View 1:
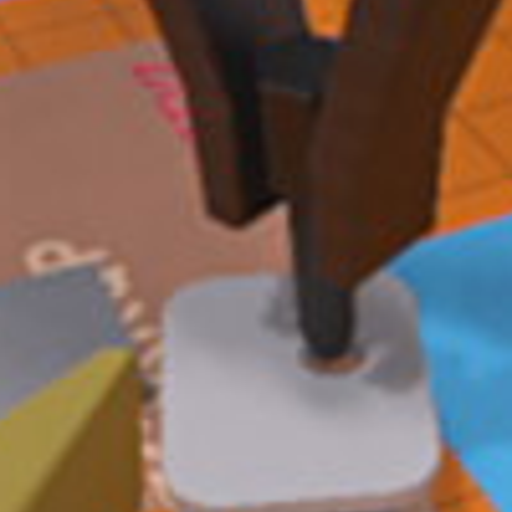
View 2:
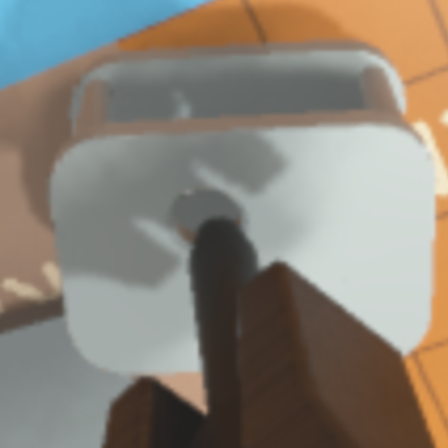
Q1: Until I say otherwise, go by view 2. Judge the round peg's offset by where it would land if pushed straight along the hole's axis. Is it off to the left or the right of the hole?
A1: right
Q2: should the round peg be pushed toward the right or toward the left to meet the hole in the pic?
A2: toward the left
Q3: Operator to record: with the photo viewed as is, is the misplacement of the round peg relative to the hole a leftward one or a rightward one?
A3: Rightward
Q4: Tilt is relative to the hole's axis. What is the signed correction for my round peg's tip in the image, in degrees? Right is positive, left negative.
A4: 6°
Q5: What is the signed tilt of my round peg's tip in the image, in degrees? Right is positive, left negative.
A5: -6°
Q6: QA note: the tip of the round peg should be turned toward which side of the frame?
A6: Right
